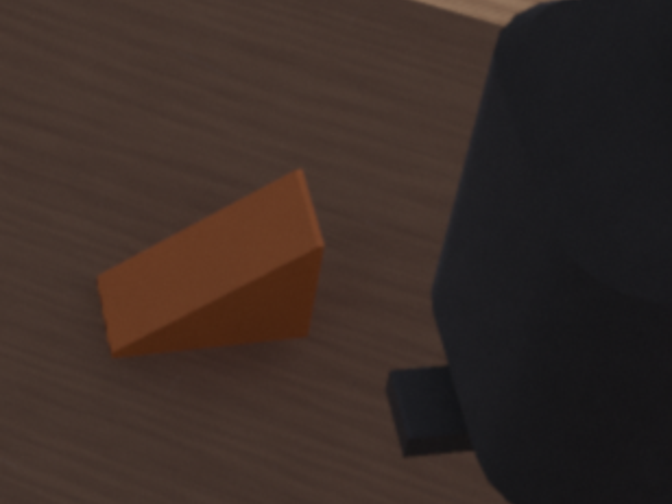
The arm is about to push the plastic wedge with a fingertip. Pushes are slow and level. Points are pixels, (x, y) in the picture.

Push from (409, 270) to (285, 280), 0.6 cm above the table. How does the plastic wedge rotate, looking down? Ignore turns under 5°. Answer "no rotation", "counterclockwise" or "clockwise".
no rotation
